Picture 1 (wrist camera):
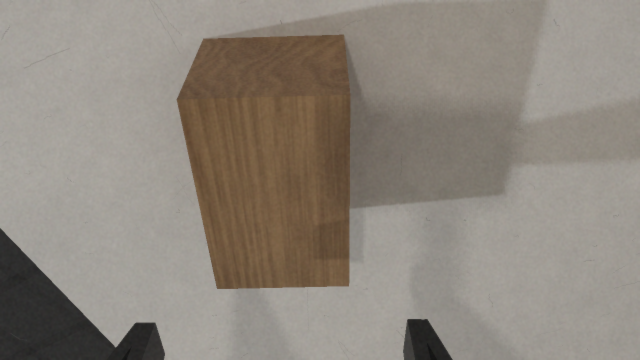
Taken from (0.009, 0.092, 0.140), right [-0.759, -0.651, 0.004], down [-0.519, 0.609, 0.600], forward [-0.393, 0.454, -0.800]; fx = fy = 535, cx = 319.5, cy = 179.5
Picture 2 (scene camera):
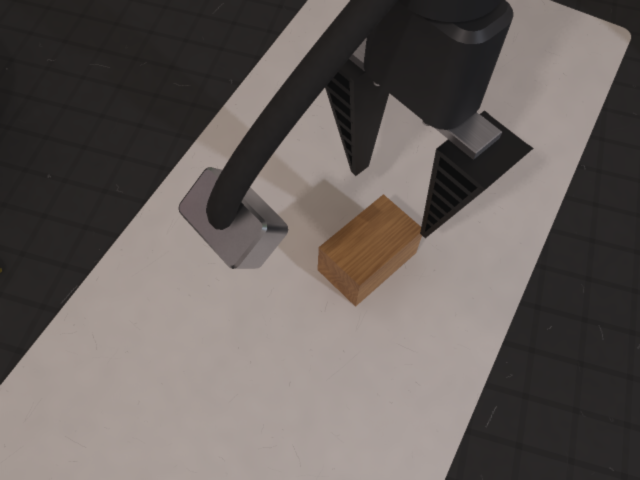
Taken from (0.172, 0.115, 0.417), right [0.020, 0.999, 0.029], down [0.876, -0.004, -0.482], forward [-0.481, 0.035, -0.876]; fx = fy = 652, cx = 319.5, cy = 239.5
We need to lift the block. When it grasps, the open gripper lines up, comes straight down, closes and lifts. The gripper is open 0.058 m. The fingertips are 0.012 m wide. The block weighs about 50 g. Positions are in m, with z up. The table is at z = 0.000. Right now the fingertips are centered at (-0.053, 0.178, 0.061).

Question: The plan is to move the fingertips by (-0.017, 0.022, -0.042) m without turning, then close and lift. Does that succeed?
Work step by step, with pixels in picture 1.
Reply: Open fingertips: (201, 285) and (376, 283)
Their height above the table: 0.019 m
Way in: clear.
Between the pads: nothing. They close 0.009 m to the side of it.
Answer: No

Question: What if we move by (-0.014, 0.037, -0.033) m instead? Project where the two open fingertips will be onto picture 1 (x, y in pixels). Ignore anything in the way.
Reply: (161, 325) and (338, 323)

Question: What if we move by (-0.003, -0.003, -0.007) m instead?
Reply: (184, 312) and (419, 309)
